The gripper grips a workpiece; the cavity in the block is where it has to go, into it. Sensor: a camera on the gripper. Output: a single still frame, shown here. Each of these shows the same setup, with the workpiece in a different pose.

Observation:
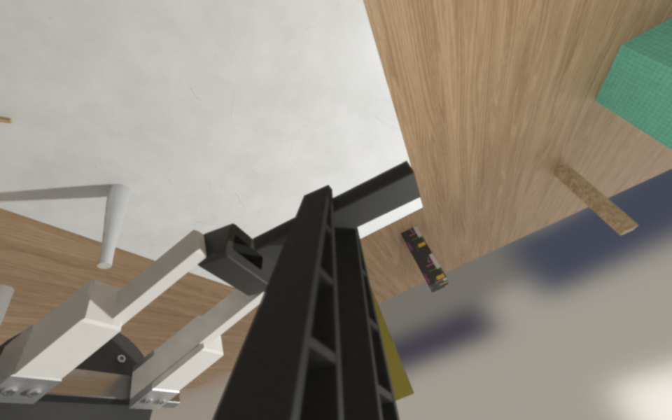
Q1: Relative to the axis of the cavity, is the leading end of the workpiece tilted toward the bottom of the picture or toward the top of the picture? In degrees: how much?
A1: Down, 7.8 degrees
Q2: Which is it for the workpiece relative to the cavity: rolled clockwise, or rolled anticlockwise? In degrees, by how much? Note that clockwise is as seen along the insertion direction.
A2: Anticlockwise, 11.1 degrees
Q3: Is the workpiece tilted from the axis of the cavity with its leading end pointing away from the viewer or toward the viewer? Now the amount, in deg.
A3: Toward, 4.9 degrees
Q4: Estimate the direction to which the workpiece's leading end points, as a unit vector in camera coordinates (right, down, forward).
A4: [-0.88, 0.44, 0.17]

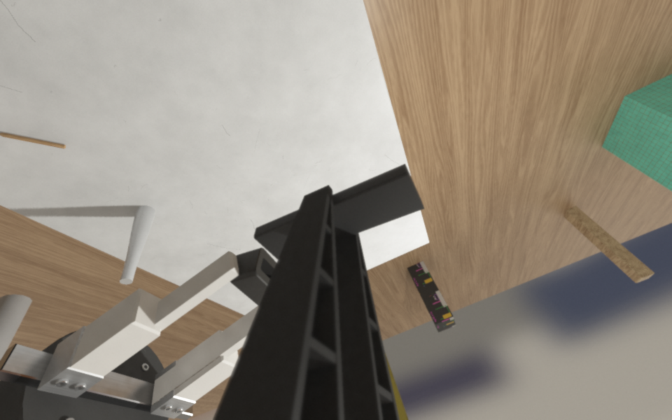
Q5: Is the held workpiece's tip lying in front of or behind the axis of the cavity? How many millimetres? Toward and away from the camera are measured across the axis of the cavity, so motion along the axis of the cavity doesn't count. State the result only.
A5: In front, 17 mm
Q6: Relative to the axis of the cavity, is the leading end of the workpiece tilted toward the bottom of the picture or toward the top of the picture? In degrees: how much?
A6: Down, 4.0 degrees
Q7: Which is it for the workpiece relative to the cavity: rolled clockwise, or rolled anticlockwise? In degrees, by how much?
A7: 0.0 degrees
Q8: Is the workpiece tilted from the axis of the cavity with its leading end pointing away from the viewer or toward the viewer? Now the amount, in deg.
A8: Away, 4.5 degrees
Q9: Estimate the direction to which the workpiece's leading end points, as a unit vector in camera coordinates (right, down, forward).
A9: [-0.88, 0.36, 0.32]

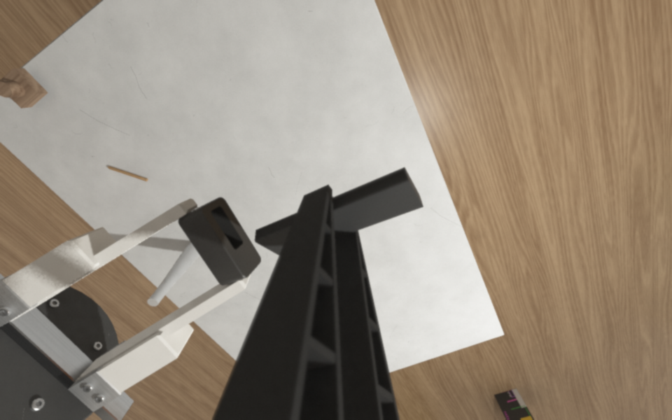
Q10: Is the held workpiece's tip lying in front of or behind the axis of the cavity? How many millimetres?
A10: Behind, 7 mm
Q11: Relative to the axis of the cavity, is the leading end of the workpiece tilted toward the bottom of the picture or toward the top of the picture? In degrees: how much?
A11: Down, 0.6 degrees
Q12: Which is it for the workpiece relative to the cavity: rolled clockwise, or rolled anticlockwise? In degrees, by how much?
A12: Anticlockwise, 36.1 degrees
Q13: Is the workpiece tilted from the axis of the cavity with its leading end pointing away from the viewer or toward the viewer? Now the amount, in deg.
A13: Toward, 0.9 degrees
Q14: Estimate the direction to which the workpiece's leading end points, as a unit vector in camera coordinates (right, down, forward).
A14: [-0.87, 0.35, 0.36]

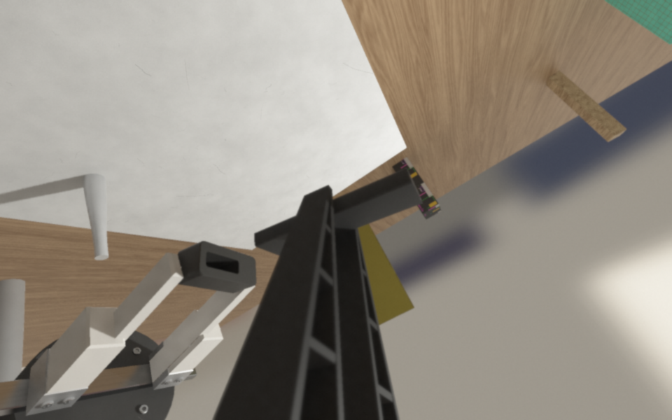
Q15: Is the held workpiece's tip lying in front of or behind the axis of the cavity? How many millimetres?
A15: 0 mm
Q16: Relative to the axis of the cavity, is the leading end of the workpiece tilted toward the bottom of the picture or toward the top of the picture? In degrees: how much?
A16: Down, 0.2 degrees
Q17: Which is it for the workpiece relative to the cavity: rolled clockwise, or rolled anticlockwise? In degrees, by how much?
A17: 0.0 degrees
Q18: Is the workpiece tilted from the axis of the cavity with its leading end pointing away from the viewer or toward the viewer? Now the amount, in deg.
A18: Away, 0.1 degrees
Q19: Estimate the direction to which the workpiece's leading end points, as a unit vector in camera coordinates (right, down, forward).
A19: [-0.88, 0.36, 0.32]

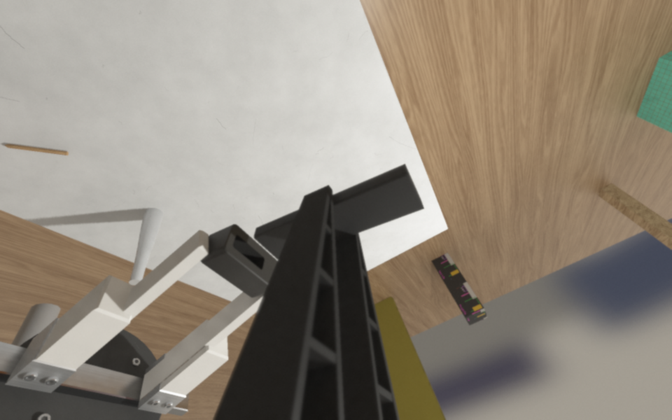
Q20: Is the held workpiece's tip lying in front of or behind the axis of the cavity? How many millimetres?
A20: 0 mm
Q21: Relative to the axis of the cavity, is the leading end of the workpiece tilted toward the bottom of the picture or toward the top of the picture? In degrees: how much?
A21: 0.0 degrees
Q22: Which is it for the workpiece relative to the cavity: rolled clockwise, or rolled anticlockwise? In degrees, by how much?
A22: 0.0 degrees
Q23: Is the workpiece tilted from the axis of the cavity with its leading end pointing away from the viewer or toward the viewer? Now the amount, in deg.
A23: 0.0 degrees
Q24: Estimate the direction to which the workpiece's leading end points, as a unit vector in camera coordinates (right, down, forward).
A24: [-0.88, 0.36, 0.32]

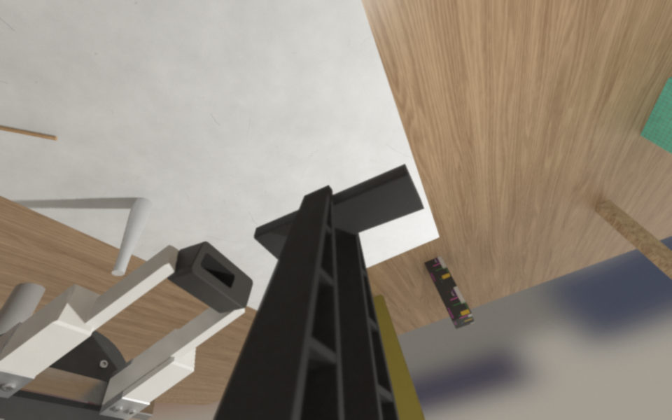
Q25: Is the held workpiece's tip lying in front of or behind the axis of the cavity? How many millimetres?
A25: Behind, 6 mm
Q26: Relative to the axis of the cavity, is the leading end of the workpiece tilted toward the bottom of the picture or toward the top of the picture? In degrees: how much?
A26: Down, 4.6 degrees
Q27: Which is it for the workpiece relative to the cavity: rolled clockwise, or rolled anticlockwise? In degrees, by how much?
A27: Anticlockwise, 0.1 degrees
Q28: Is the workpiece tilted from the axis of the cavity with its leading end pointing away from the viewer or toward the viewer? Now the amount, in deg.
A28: Away, 0.3 degrees
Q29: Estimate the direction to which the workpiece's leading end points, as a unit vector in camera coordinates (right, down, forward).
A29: [-0.88, 0.36, 0.32]

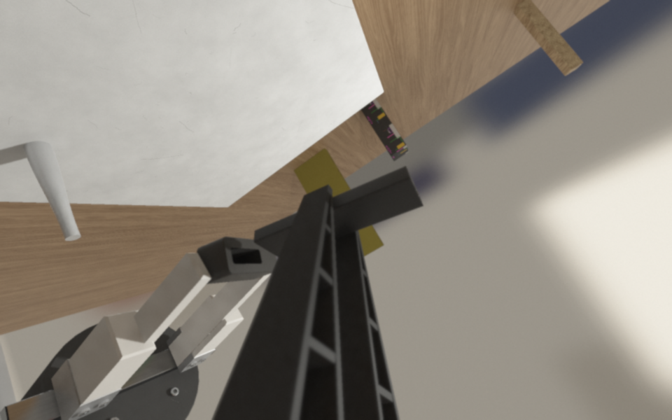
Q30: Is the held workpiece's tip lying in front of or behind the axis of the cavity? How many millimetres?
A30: Behind, 2 mm
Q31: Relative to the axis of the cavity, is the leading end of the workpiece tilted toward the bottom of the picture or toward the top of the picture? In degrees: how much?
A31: Down, 0.5 degrees
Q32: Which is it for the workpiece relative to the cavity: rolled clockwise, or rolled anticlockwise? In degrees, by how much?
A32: Clockwise, 22.4 degrees
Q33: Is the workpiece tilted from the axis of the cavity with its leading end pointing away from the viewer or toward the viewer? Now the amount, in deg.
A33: Away, 1.9 degrees
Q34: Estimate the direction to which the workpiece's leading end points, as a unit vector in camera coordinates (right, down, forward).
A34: [-0.88, 0.36, 0.32]

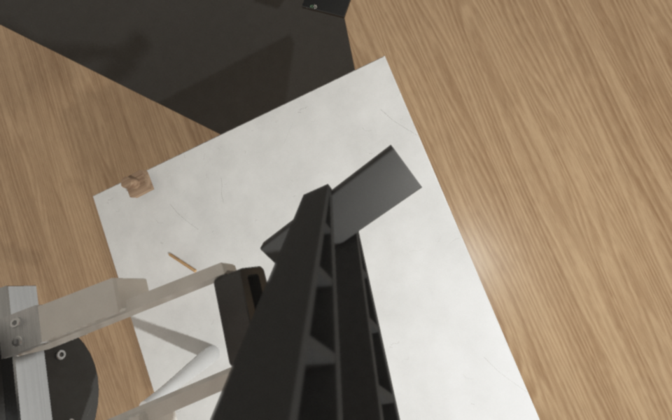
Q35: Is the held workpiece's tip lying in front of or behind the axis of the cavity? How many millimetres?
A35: Behind, 6 mm
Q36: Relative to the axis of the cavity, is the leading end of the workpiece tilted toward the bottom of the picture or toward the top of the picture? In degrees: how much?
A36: Down, 13.1 degrees
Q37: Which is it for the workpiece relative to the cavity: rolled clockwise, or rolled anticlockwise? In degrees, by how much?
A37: Anticlockwise, 36.6 degrees
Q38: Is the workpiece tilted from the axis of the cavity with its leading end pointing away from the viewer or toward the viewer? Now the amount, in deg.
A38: Toward, 1.1 degrees
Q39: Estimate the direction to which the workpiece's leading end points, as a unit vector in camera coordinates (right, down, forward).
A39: [-0.77, 0.57, 0.28]
